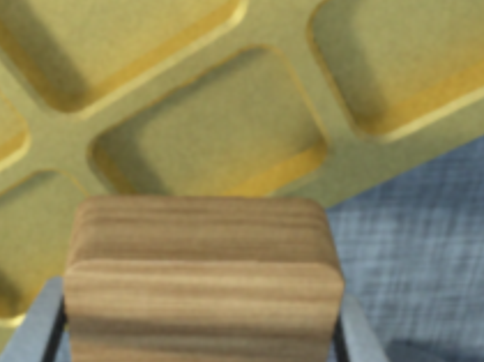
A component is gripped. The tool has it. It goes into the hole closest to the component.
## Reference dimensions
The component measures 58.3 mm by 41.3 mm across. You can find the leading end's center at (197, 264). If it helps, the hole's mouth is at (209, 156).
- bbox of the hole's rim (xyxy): [81, 39, 337, 249]
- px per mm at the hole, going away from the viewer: 3.0
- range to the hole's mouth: 20.2 cm
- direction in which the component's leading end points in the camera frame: [0.03, -0.67, 0.74]
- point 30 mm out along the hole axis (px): (213, 218)
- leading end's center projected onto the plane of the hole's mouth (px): (193, 168)

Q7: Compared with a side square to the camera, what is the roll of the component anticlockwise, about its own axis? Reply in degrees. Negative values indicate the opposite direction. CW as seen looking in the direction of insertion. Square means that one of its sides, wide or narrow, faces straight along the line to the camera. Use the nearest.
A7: -4.3

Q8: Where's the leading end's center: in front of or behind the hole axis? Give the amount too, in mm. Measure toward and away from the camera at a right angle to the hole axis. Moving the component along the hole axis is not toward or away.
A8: 3.8 mm behind

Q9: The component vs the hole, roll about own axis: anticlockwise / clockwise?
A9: clockwise

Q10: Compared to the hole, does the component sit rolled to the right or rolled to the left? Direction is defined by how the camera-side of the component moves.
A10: right
